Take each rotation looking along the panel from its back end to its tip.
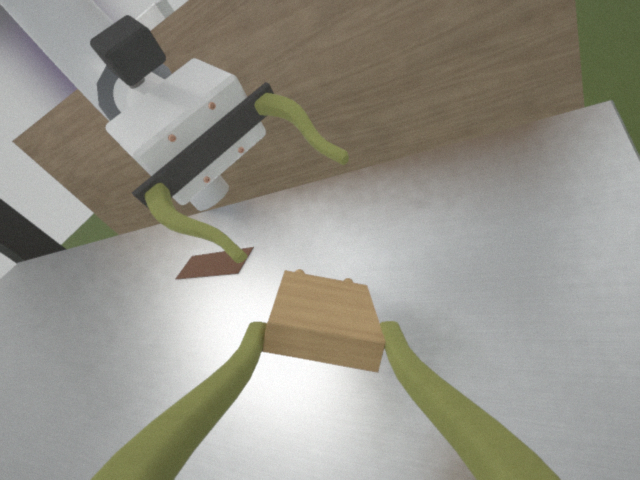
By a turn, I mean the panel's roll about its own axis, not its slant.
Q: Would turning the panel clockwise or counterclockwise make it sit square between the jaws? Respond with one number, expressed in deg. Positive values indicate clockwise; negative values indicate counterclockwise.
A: -11
